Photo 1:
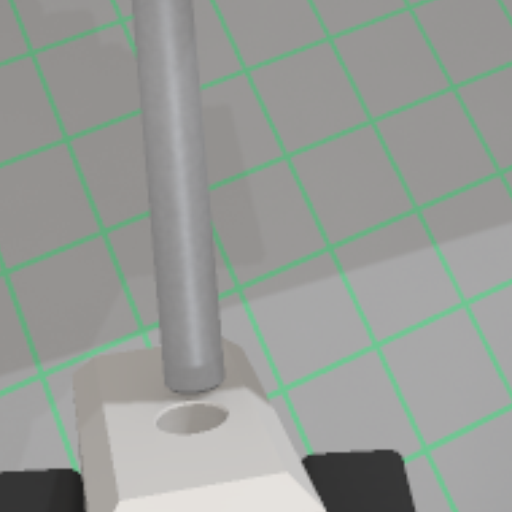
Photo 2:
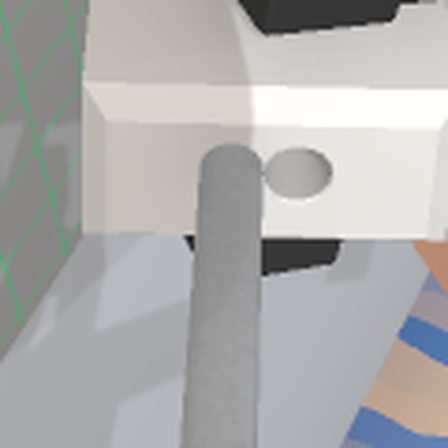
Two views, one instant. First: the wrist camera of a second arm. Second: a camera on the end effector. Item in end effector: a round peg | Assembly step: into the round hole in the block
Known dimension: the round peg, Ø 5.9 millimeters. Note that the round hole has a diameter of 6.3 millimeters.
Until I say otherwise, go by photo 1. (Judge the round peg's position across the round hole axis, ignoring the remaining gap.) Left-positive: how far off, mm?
-0.6 mm
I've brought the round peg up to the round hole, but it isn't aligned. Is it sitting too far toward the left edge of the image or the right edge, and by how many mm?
The right edge, 0.6 mm
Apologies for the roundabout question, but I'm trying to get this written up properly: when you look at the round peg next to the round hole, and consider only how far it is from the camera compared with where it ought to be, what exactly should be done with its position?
Move it closer to the camera
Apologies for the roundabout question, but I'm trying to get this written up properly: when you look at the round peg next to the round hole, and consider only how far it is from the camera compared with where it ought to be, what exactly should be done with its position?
Move it closer to the camera
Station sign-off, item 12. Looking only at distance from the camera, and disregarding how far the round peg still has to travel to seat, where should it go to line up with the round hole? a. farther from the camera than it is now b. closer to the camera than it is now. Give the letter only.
b
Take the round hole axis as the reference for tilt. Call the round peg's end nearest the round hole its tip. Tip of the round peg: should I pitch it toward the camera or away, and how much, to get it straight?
Away, 3°
